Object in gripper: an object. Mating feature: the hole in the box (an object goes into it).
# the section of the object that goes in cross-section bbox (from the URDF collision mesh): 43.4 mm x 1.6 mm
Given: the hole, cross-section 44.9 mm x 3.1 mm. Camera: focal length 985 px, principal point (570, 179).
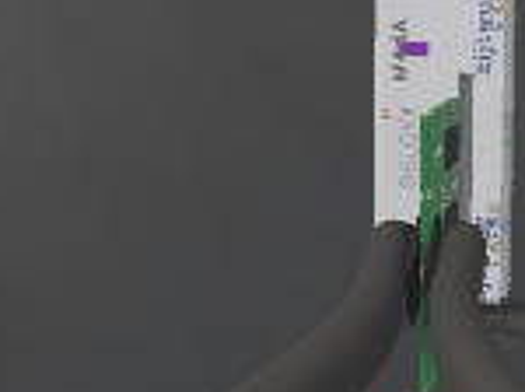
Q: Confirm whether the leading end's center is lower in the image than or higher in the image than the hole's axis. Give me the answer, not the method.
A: lower
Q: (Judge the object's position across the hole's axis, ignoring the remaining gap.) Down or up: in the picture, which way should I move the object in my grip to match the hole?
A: up
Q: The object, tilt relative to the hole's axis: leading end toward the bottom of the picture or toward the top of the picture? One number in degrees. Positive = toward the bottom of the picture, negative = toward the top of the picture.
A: -2
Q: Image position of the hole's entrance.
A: (464, 176)
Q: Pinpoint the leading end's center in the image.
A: (454, 209)
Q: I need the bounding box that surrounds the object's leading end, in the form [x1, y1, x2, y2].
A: [449, 98, 459, 315]
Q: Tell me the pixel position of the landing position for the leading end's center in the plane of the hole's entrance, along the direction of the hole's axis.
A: (465, 193)
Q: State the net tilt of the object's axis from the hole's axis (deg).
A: 2
